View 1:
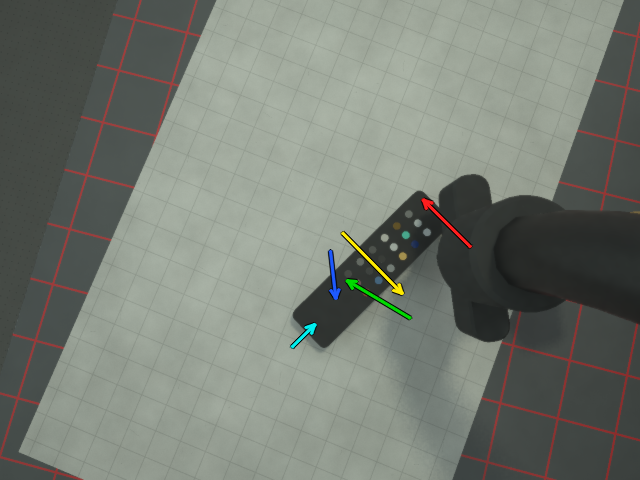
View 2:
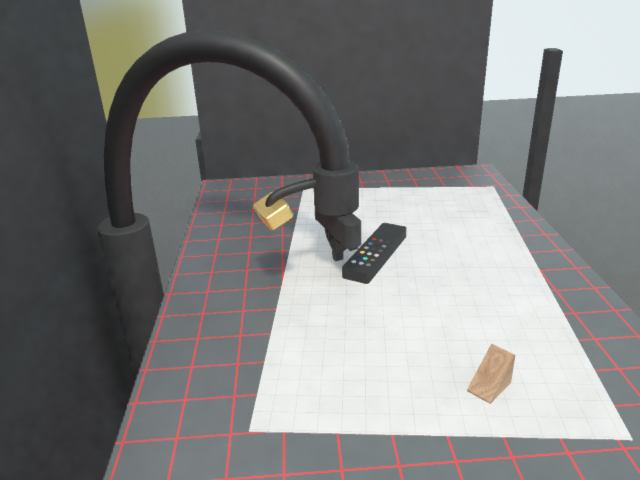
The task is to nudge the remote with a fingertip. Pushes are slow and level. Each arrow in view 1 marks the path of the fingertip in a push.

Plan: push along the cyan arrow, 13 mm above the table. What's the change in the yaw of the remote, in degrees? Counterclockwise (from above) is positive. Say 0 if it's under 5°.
0
